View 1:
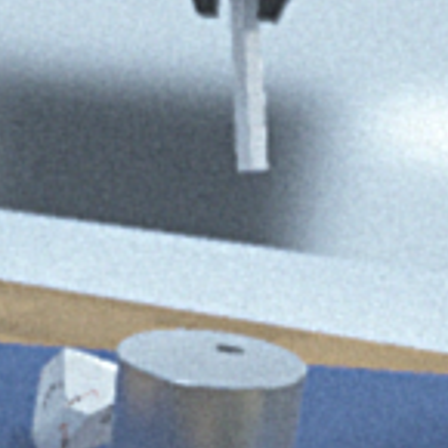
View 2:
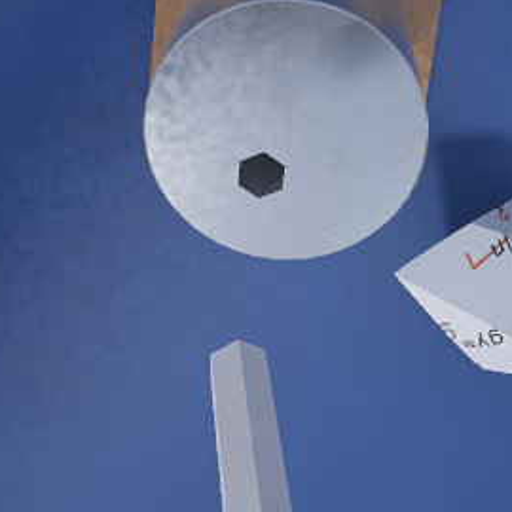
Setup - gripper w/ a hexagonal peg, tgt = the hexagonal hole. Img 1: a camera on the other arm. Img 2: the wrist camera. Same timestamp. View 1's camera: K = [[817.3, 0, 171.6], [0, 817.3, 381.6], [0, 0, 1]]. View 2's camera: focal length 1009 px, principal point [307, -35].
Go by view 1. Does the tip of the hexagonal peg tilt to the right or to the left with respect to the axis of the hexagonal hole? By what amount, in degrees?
Right, 10 deg

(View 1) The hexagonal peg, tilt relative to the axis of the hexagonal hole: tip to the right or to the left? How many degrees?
Right, 10 deg

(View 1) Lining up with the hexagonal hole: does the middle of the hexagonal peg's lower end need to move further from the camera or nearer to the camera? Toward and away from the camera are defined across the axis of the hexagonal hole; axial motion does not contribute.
Nearer

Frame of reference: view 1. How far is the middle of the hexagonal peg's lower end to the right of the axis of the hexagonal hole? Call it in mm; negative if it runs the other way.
0.2

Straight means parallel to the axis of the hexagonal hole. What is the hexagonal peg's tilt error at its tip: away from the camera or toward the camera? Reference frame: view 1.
The tip is off by 7° toward the camera.

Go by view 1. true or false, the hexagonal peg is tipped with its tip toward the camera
true
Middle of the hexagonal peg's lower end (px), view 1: [252, 170]
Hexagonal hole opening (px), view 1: [229, 349]
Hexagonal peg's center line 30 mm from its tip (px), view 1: [245, 25]
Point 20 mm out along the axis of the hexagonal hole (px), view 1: [240, 264]
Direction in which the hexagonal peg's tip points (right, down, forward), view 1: [0.07, 0.98, 0.18]
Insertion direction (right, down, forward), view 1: [-0.09, 0.94, 0.32]
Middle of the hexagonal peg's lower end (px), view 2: [237, 363]
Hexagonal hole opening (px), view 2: [261, 175]
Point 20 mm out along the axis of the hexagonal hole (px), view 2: [251, 246]
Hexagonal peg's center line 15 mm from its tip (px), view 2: [252, 474]
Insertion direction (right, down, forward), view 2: [0.02, -0.27, 0.96]
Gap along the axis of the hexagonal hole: 40.6 mm
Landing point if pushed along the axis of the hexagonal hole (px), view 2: [260, 190]
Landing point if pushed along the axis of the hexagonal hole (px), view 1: [230, 346]
